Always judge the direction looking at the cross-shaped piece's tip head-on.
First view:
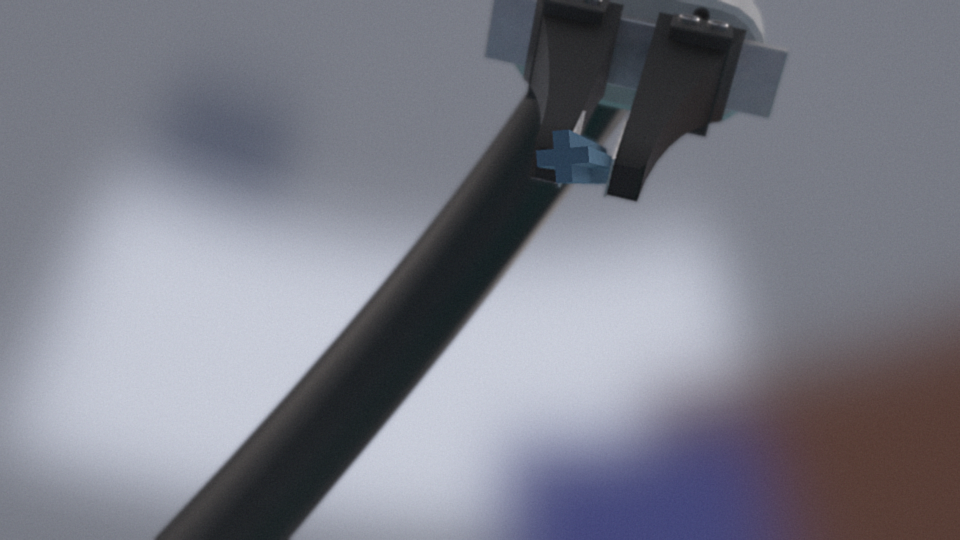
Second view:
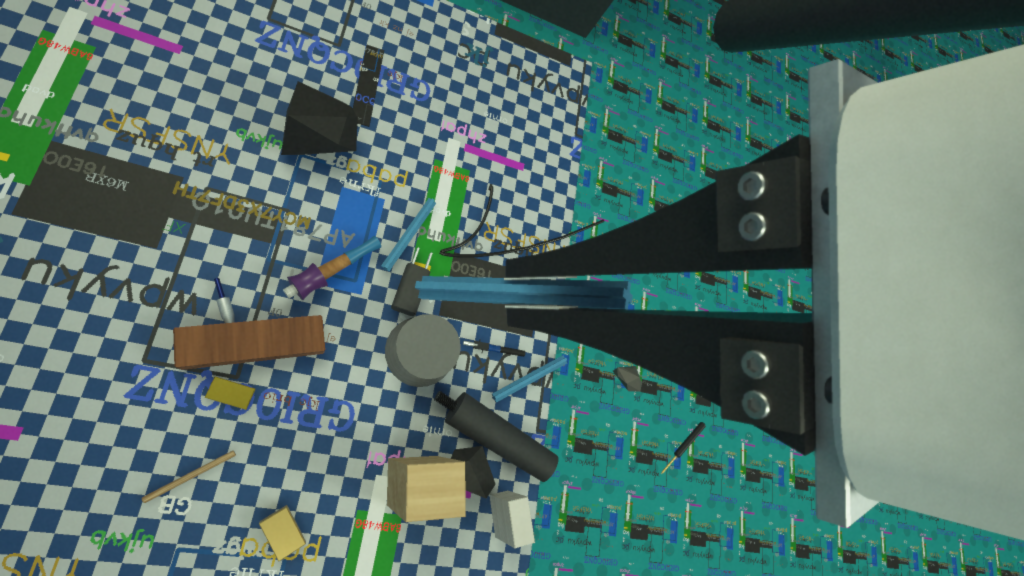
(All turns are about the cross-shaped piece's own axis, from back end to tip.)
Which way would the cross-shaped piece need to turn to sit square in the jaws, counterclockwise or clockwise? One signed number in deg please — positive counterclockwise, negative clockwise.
-17

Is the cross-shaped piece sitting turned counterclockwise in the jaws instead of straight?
yes
